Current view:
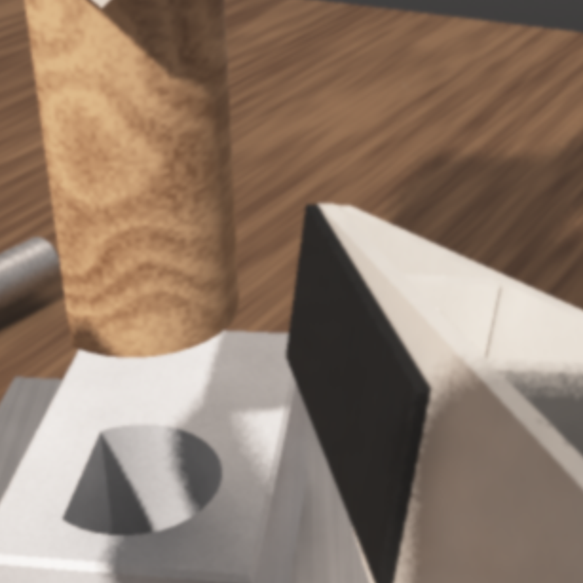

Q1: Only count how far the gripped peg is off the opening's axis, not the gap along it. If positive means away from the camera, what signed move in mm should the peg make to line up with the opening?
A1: +1.8 mm
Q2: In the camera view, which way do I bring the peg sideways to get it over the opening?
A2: To the left
